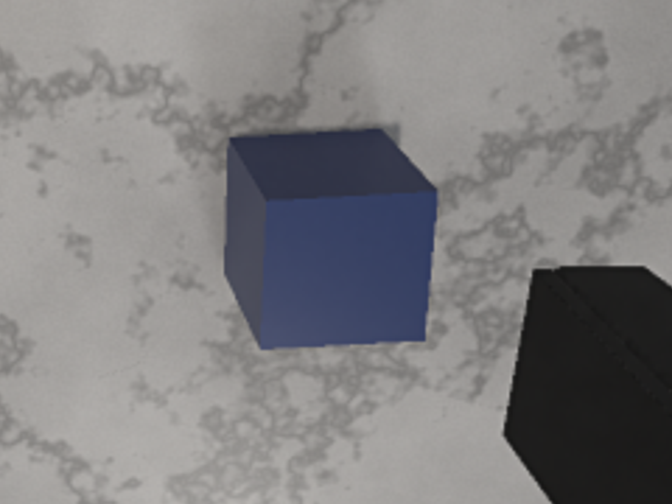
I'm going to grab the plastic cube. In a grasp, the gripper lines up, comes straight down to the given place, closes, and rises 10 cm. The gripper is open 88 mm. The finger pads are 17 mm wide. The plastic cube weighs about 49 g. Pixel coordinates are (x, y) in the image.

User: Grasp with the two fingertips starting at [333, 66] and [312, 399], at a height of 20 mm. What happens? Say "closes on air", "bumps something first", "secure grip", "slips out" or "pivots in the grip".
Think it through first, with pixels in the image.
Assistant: Way in: clear.
The fingers overlap it by 18 mm from their tips.
Width at the pads: 37 mm
Once gripped, the pads press on it head-on.
Weight: about 49 g
Center of mass: [322, 235], 1 mm horizontally from the middle of where it's gripped
The pads can hold that.
Answer: secure grip
